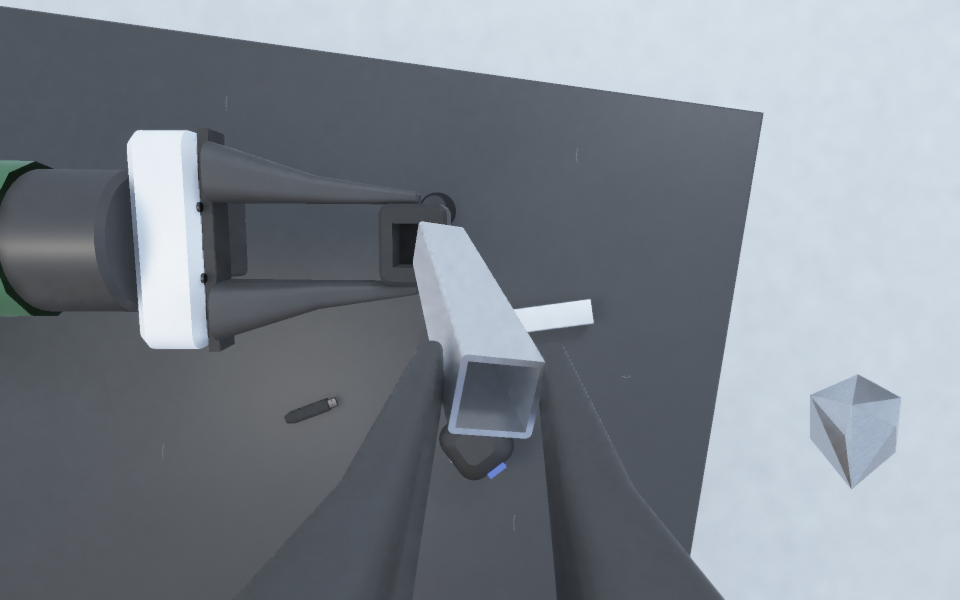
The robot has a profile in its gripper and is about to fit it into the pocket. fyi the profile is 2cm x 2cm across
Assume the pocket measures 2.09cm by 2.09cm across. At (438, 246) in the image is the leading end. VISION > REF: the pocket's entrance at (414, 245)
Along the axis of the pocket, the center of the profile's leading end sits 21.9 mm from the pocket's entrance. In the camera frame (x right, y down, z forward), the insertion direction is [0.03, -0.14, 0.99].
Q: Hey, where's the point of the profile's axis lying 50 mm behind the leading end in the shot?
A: (452, 283)
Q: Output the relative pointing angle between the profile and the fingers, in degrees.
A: 13°
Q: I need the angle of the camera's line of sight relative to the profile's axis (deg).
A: 16°
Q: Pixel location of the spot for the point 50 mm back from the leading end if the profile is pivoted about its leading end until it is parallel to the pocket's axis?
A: (423, 253)
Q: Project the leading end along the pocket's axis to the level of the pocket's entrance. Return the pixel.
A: (443, 244)
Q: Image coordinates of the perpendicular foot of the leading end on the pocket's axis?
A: (407, 248)
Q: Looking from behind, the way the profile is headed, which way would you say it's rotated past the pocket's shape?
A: Clockwise.
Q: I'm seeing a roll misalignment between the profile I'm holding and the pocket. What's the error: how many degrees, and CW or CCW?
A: 9° CW
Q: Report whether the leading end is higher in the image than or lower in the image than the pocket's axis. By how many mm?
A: Higher, 0.6 mm
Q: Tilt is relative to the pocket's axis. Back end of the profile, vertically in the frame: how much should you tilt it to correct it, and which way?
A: 12°, up
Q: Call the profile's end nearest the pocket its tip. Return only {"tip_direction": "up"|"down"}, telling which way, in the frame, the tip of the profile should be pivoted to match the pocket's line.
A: {"tip_direction": "down"}
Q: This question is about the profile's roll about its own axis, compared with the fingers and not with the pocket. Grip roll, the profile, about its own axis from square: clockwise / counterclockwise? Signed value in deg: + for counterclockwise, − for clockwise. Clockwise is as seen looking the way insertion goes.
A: -11
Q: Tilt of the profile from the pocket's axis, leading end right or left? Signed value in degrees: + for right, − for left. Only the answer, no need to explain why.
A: -11
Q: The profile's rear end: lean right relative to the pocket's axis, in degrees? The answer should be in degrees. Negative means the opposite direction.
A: 11
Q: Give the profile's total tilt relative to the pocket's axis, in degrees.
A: 17°
